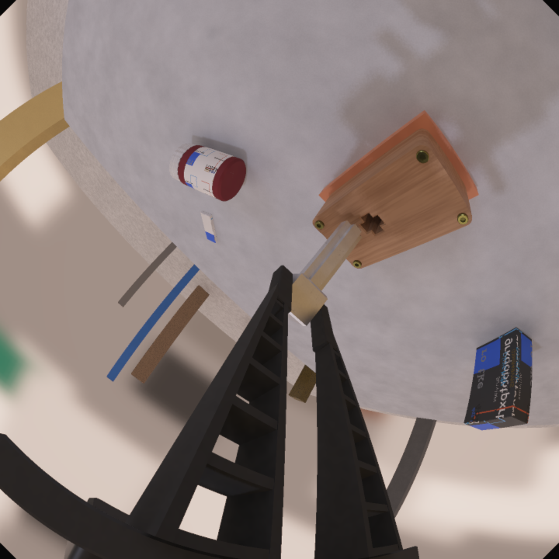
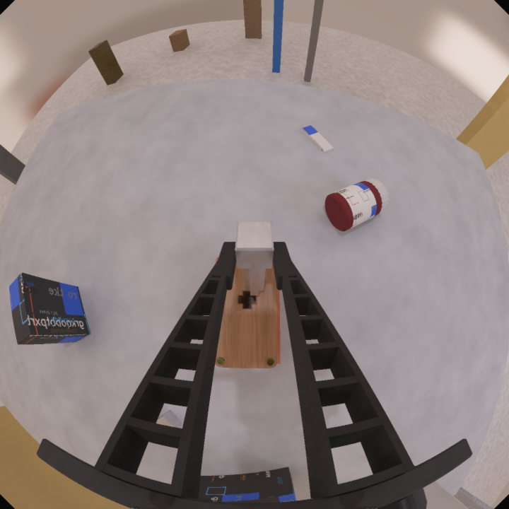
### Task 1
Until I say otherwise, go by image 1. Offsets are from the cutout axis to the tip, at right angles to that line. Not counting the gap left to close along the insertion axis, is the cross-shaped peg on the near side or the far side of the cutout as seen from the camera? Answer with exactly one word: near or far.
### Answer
far
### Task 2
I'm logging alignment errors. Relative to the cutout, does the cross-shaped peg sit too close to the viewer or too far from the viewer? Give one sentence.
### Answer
It sits too far from the viewer.
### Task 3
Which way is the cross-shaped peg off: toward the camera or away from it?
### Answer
Away from the camera, 5 mm.
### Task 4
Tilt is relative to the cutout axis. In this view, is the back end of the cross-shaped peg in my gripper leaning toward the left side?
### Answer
Yes
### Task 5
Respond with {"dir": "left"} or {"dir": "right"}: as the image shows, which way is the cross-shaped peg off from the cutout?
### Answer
{"dir": "left"}
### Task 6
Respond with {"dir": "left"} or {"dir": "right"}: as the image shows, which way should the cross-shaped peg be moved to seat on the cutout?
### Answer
{"dir": "right"}
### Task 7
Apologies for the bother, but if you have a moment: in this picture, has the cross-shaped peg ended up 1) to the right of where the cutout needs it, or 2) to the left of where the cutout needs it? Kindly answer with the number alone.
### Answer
2
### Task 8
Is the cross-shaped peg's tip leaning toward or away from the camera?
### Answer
It's leaning toward the camera.
